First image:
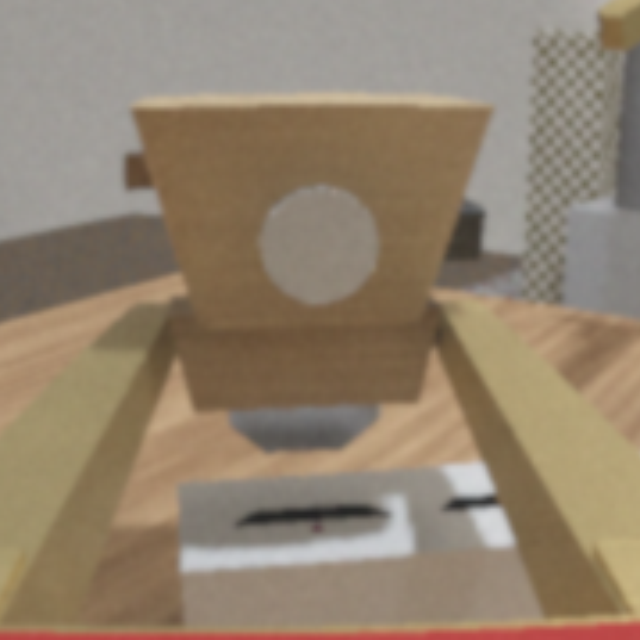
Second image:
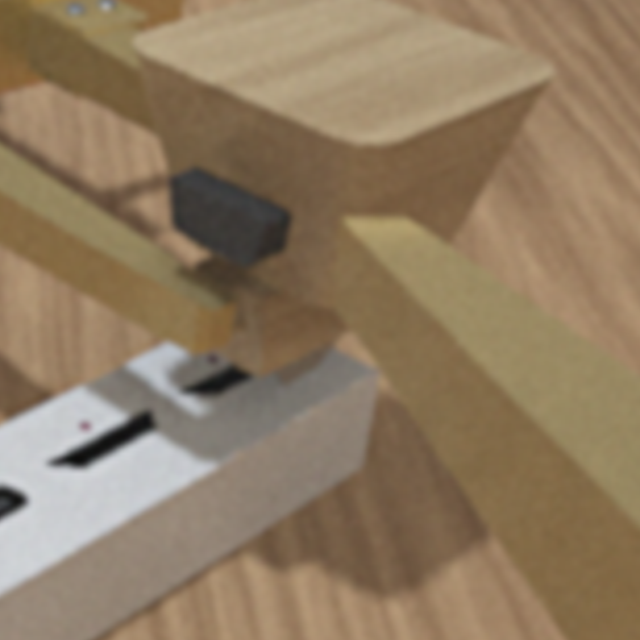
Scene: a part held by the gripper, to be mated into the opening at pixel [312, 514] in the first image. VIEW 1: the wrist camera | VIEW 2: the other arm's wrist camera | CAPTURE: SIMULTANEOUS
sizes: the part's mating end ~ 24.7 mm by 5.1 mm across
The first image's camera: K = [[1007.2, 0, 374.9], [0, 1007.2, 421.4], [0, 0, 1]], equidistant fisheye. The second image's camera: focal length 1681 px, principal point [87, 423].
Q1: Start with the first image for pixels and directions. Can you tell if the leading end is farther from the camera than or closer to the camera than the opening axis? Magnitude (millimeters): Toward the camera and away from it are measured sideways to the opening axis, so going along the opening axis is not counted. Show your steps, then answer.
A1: The first image: leading end at [303, 448], opening at [312, 514]
The second image: leading end at [294, 373], opening at [236, 373]
Let g be the gap along the axis, d the offset away from the first image's camera, and s the offset to the right in the first image
s ≈ -1.2 mm
In the first image it looks 10.8 mm out along the axis: 0.9 g + 0.43 d = 10.8
In the second image it looks 1.3 mm out along the axis: 0.85 g - 0.36 d - 0.38 s = 1.3
Solving: g = 6.2 mm, d = 12.2 mm
Answer: farther, 12.2 mm
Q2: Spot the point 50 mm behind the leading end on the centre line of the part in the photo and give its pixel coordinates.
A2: [302, 142]
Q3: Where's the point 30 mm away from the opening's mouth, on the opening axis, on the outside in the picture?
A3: [310, 327]
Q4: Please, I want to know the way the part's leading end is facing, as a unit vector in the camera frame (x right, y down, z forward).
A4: [-0.01, 0.94, 0.35]
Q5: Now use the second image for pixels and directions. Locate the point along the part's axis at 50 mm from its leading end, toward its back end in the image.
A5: [337, 97]
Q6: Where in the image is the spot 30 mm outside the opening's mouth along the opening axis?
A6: [257, 220]
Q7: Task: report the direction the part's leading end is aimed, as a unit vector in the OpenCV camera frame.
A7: [-0.06, 0.83, 0.56]
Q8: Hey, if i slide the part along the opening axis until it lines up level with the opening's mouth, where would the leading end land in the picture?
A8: [289, 403]
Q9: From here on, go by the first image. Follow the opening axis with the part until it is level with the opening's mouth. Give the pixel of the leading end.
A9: [304, 482]
